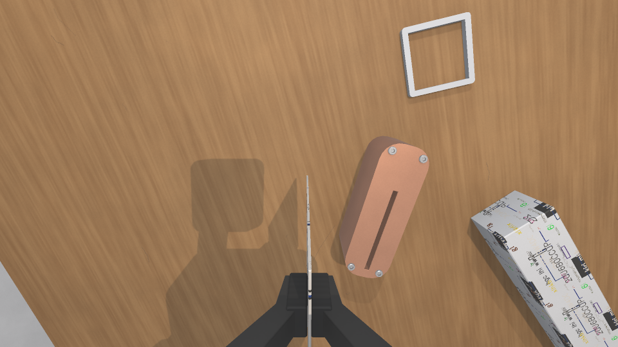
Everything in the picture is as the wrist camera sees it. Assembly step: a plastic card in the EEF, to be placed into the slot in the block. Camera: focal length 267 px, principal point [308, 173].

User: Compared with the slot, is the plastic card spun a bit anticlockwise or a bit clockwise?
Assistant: anticlockwise
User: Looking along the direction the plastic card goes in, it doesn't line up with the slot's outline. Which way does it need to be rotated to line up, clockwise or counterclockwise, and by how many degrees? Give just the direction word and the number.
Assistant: clockwise 15
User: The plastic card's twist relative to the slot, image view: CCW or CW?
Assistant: CCW
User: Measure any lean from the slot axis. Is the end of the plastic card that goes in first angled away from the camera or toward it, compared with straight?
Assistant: toward
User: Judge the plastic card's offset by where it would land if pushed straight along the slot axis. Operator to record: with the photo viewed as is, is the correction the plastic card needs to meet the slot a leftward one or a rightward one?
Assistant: Rightward
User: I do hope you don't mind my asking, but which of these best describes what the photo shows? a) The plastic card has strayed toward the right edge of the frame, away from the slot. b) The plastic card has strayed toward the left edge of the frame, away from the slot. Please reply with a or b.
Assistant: b
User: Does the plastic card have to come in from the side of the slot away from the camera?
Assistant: No
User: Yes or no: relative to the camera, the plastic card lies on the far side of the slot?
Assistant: No
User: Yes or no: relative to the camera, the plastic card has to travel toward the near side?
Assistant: No
